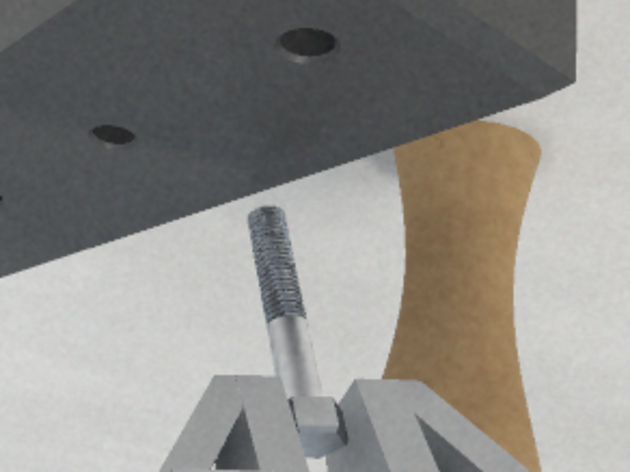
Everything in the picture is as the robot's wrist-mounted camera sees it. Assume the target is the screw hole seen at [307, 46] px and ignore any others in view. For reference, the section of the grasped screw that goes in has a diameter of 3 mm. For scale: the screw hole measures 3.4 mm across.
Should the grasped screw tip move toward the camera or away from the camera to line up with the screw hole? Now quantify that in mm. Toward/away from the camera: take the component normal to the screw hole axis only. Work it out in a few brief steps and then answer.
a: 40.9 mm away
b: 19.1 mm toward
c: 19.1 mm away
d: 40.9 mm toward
Leading end at (265, 216), screw hole at (307, 46)
Gap along the axis ≈ 3.4 mm
Pushed straight in, it lands at (270, 177)
Its miss has a component of 132.5 px away from the camera
Scale that way ≈ 6.92 px/mm
Offset = 132.5 / 6.92 = 19.1 mm
So: b
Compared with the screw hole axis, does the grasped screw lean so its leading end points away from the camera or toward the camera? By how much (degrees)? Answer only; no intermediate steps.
13° away
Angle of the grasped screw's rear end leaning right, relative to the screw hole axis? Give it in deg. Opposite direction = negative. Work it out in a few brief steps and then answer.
Leading end at (265, 216)
10 mm back along its center line: (286, 323)
If it were straight, that would be at (249, 335)
The difference has a component of 35.0 px right
At about 14.09 px/mm, that's 35.0 / 14.09 = 2.5 mm
Its rear end leans asin(2.5 / 10) = 14° that way, so its leading end points left
So: +14
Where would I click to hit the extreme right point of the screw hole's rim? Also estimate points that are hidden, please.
(335, 48)
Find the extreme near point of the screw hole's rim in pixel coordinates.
(309, 31)
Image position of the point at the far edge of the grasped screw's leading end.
(265, 227)
